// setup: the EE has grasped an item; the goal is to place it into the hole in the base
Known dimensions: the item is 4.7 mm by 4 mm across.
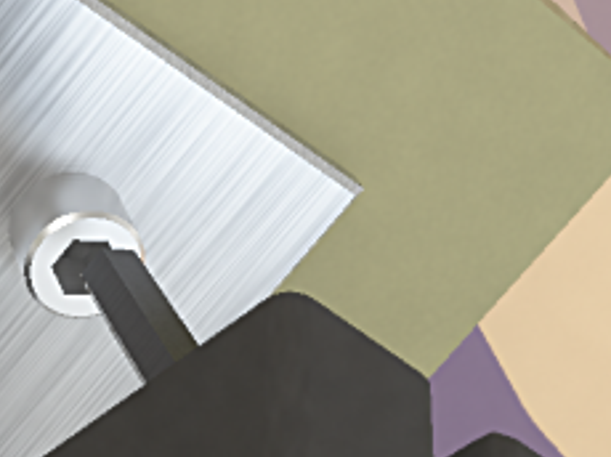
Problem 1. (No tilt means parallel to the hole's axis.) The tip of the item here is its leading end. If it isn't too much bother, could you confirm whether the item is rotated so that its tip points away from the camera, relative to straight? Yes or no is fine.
Yes
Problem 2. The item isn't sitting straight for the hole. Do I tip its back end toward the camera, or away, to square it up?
Away
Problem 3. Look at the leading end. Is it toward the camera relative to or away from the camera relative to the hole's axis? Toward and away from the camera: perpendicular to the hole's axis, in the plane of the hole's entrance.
toward
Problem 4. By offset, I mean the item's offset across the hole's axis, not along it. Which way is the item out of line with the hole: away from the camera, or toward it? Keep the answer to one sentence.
It is out of line toward the camera.
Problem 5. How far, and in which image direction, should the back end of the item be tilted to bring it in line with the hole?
3.5° to the left
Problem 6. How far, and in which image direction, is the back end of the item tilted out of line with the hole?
3.5° to the right
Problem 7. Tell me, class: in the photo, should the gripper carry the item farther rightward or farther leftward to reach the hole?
It should carry it farther leftward.
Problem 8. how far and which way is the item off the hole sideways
1.5 mm right
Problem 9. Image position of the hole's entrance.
(86, 267)
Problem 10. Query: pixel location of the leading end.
(112, 274)
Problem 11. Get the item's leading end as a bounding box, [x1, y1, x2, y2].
[81, 246, 143, 301]
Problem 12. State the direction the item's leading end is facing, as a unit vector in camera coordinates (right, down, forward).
[-0.33, -0.39, 0.86]
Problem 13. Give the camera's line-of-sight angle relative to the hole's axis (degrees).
32.1°
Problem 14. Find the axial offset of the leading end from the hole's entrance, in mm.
6.5 mm
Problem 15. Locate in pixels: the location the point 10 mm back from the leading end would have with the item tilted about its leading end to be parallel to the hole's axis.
(147, 348)
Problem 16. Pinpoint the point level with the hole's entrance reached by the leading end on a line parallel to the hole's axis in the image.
(92, 230)
